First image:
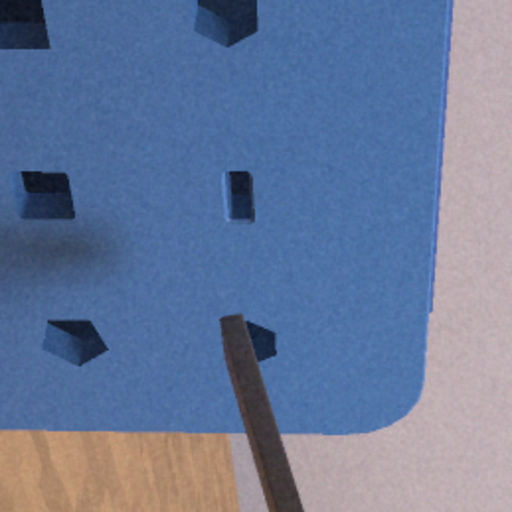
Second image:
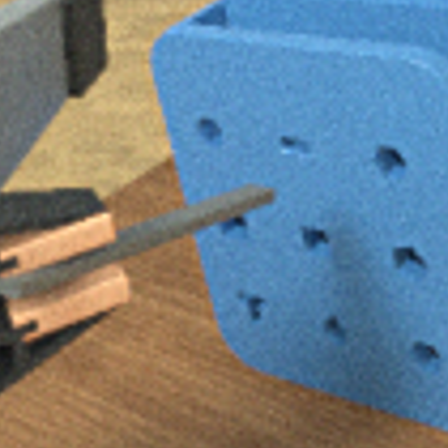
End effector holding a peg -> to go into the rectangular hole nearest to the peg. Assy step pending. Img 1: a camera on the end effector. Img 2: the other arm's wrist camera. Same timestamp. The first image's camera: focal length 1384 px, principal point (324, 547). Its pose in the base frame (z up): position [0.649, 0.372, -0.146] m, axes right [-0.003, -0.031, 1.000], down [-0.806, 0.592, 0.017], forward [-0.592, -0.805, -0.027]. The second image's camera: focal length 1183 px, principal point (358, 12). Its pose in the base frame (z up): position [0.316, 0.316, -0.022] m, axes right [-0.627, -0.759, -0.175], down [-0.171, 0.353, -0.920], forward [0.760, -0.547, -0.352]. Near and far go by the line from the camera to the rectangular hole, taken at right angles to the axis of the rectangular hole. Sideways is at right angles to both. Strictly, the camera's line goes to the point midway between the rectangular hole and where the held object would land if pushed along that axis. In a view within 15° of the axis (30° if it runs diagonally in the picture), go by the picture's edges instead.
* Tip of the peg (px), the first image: (233, 338)
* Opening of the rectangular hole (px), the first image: (238, 197)
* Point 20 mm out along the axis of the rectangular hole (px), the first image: (229, 283)
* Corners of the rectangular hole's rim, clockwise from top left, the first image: (224, 173), (248, 173), (252, 221), (228, 221)
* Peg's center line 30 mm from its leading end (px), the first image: (276, 481)
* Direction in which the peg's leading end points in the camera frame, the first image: [-0.24, -0.75, 0.62]
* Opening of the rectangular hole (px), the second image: (295, 146)
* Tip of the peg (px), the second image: (262, 192)
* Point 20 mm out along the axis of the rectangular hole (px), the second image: (249, 182)
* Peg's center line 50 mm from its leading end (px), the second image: (110, 248)
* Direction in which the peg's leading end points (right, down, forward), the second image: [0.61, -0.13, 0.78]
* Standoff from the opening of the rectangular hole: 23.7 mm
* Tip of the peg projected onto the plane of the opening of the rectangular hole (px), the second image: (316, 148)
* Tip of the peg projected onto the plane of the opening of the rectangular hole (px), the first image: (244, 235)
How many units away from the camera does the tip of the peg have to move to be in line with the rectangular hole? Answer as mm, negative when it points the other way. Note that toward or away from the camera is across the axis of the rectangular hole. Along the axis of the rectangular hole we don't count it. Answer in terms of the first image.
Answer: -7.4
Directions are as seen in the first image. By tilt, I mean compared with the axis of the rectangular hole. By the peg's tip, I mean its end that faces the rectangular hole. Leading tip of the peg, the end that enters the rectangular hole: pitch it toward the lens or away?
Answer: Toward the lens
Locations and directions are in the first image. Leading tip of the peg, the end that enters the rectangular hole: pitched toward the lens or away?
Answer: Away
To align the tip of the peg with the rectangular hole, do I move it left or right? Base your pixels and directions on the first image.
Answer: Left
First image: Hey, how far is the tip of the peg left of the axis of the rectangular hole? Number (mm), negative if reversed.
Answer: -1.5
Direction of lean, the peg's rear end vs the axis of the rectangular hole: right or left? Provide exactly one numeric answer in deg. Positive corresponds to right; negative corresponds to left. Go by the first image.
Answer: 15
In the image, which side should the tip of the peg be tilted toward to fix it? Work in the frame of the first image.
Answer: Right
